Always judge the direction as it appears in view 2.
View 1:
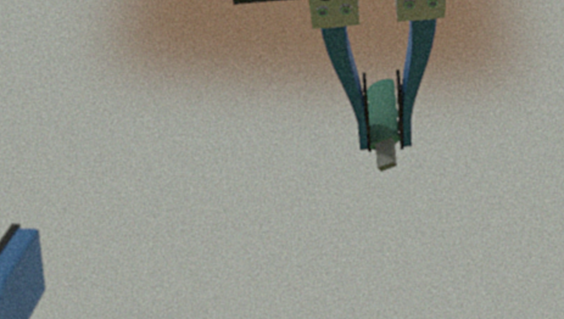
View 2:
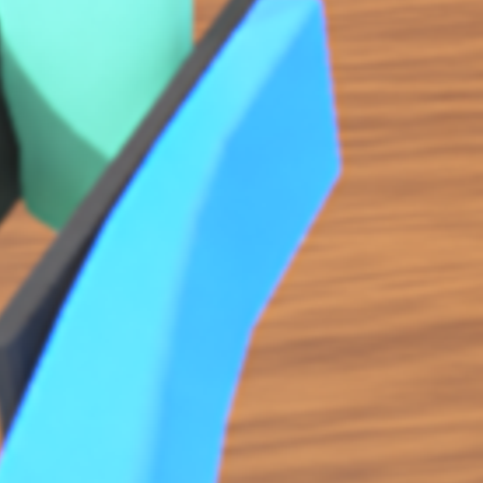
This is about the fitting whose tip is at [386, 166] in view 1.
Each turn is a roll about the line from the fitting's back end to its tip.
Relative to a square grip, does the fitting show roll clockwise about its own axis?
Yes

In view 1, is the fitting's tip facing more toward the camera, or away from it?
Toward

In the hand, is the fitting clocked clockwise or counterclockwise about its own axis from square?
Clockwise

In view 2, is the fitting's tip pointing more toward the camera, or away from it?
Away
